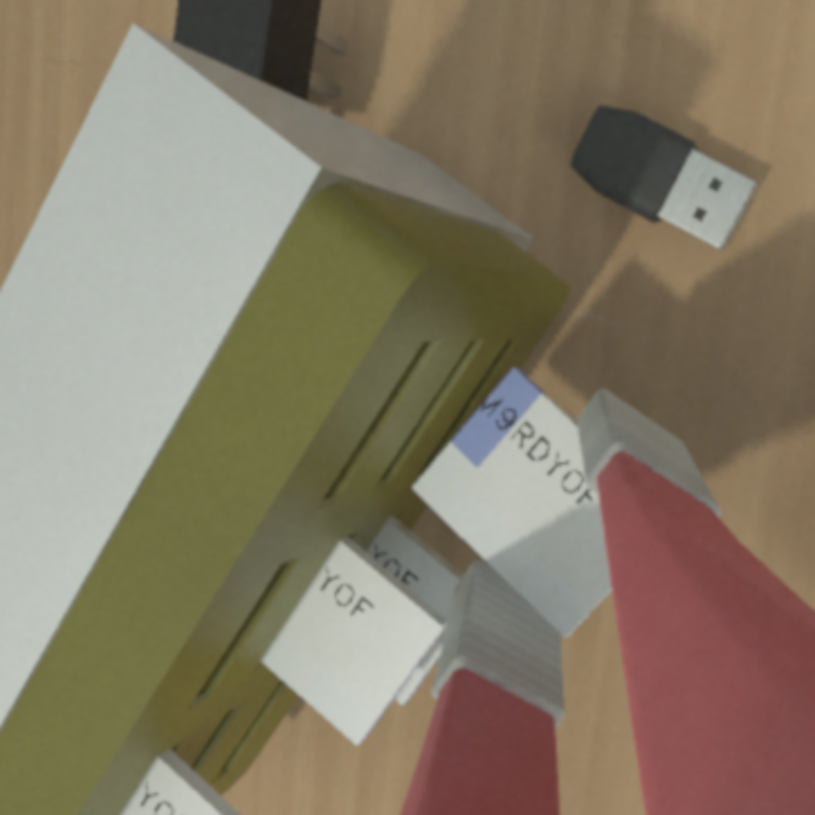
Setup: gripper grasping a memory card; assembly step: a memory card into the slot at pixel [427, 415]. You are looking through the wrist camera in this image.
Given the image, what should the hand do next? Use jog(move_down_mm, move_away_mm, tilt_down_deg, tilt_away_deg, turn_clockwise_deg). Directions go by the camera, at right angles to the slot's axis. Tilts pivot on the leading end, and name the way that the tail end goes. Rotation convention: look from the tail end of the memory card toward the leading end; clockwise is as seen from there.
jog(1.9, -6.4, -5, -1, -4)
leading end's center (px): [464, 427]
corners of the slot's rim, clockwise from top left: [470, 344], [479, 343], [388, 482], [377, 486]
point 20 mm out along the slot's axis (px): [538, 504]
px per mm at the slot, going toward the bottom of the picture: 7.2
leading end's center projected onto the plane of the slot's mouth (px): [447, 414]
